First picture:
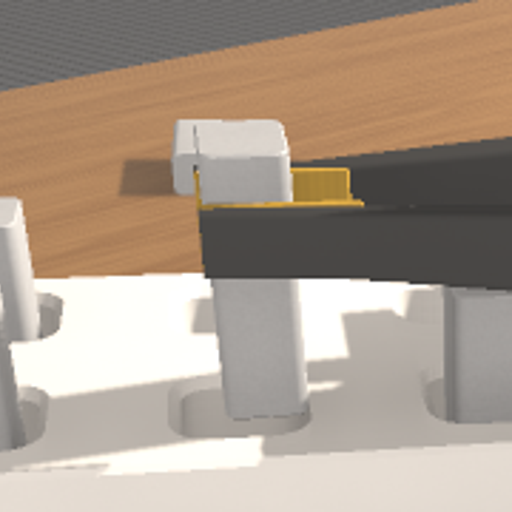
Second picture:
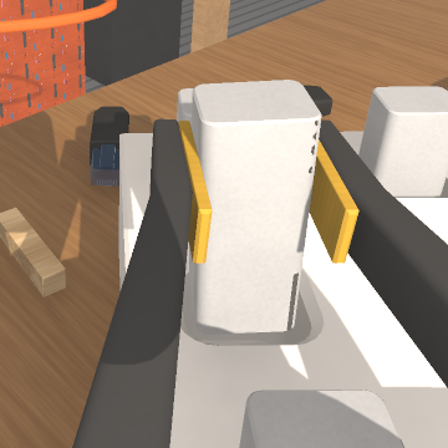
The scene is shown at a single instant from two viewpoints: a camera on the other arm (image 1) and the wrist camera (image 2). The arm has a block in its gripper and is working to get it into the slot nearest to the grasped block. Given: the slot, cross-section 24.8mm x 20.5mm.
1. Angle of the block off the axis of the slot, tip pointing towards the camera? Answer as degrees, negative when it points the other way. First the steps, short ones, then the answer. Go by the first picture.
Tip at (265, 395)
30 mm back along its center line: (249, 228)
If it were straight, that would be at (251, 226)
The difference has a component of 2.3 px closer to the camera
At about 1.86 px/mm, that's 2.3 / 1.86 = 1.2 mm
Its rear end leans asin(1.2 / 30) = 2° that way, so its tip points farther from the camera
Answer: -2
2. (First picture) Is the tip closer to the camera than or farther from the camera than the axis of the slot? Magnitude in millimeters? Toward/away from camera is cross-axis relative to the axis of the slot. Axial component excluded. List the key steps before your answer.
The first picture: tip at (265, 395), slot at (238, 404)
The second picture: tip at (239, 306), slot at (243, 297)
Let g be the gap along the axis, d the offset away from the first picture's camera, and s the offset to the right in the first picture
s ≈ 4.7 mm
In the first picture it looks 1.3 mm out along the axis: 0.92 g + 0.39 d = 1.3
In the second picture it looks -0.6 mm across the axis (right is positive): 0.96 d + 0.27 s = -0.6
Solving: g = 2.2 mm, d = -1.9 mm
Answer: 1.9 mm closer
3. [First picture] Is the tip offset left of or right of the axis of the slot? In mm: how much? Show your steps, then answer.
Tip at (265, 395), slot at (238, 404)
Gap along the axis ≈ 2.2 mm
Pushed straight in, it lands at (265, 407)
Its miss has a component of 26.7 px right
Scale that way ≈ 5.74 px/mm
Offset = 26.7 / 5.74 = 4.7 mm
Answer: 4.7 mm right
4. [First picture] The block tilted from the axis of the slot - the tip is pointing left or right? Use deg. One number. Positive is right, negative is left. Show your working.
Tip at (265, 395)
30 mm back along its center line: (249, 228)
If it were straight, that would be at (251, 226)
The difference has a component of 2.5 px left
At about 6.15 px/mm, that's 2.5 / 6.15 = 0.4 mm
Its rear end leans asin(0.4 / 30) = 1° that way, so its tip points right
Answer: 1
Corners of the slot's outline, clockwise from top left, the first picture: (179, 380), (292, 374), (302, 429), (180, 436)
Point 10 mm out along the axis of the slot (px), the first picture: (234, 350)
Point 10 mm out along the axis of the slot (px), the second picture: (249, 259)
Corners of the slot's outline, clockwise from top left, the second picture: (177, 262), (292, 261), (320, 336), (188, 337)
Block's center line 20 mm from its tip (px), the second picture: (245, 224)
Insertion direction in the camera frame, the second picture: [0.01, 0.87, 0.50]
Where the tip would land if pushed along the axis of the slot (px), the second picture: (238, 314)
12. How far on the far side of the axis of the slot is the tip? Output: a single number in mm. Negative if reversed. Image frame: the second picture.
-5.0
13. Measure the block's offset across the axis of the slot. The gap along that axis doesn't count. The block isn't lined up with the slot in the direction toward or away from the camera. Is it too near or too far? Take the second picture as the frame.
Too near
